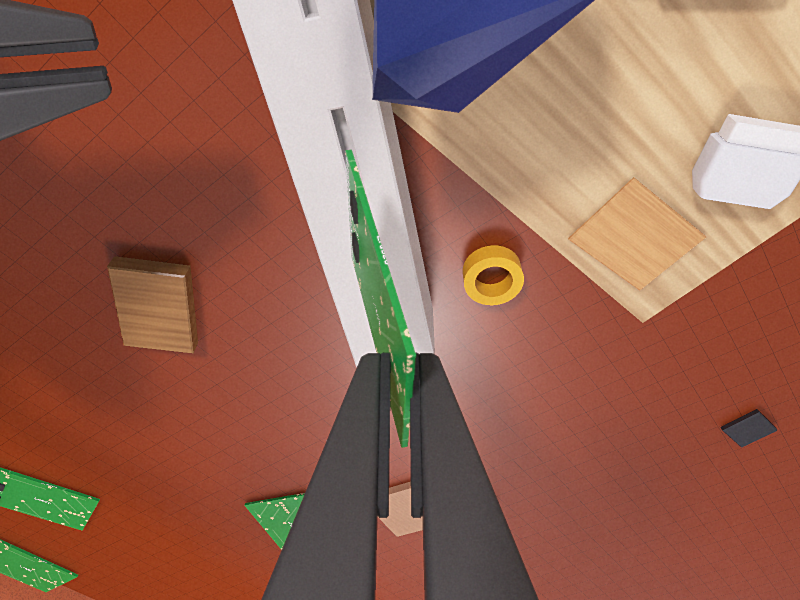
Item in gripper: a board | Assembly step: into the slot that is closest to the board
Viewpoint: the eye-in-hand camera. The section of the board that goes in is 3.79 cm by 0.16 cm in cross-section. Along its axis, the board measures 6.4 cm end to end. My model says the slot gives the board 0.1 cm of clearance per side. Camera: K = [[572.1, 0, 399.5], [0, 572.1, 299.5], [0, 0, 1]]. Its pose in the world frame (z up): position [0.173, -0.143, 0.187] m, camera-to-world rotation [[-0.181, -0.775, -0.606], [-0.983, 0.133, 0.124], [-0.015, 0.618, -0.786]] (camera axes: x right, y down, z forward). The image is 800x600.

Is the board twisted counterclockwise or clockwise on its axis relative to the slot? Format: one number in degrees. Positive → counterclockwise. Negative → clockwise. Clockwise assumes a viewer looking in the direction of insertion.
-11.3
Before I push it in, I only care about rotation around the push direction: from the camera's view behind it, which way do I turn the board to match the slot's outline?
Counterclockwise
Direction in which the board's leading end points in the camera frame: [-0.24, -0.75, 0.61]
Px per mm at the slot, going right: 3.4
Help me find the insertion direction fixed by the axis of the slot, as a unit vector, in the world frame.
[0.00, 0.00, -1.00]
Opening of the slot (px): (353, 175)
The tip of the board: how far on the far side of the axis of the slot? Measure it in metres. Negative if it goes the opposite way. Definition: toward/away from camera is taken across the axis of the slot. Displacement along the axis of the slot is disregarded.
0.002
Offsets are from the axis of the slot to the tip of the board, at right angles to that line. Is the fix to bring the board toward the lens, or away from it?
Toward the lens, 2 mm.
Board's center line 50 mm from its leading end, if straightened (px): (331, 325)
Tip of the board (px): (351, 207)
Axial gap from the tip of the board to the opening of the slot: 0.016 m
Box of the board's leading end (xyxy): [345, 149, 356, 255]
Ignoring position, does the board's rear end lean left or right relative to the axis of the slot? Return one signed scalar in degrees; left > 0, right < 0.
-16.8
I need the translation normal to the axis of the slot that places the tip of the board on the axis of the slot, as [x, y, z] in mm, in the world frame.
[1.9, 0.1, 0.0]
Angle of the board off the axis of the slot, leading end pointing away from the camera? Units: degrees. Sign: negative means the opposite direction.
-9.4
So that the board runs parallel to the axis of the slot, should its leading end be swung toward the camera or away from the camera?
Away
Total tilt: 19.2°
